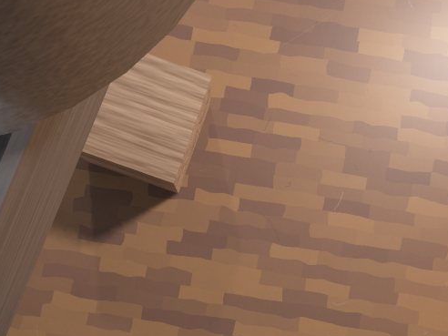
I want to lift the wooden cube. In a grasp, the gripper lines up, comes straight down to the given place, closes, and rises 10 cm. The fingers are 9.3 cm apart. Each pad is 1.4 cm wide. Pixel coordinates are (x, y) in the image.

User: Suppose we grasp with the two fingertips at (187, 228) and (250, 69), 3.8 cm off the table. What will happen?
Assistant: The fingers miss it, and close on air.
